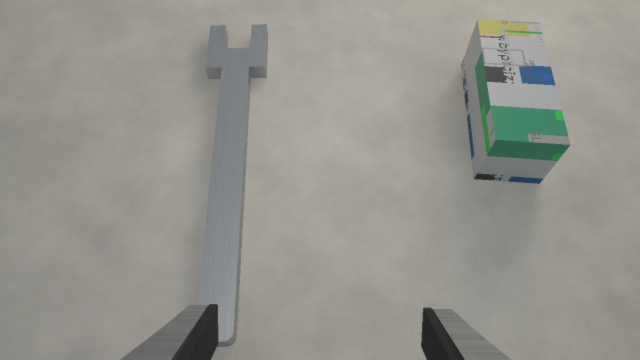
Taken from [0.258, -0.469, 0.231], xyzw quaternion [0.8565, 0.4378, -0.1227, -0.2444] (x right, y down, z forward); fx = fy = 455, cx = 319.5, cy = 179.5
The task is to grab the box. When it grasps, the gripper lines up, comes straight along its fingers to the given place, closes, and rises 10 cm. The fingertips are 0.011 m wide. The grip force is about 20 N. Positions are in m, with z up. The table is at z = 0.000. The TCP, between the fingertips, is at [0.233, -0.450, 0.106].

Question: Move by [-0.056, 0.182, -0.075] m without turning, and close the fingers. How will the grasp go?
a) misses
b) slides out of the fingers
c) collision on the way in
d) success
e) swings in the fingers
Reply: d
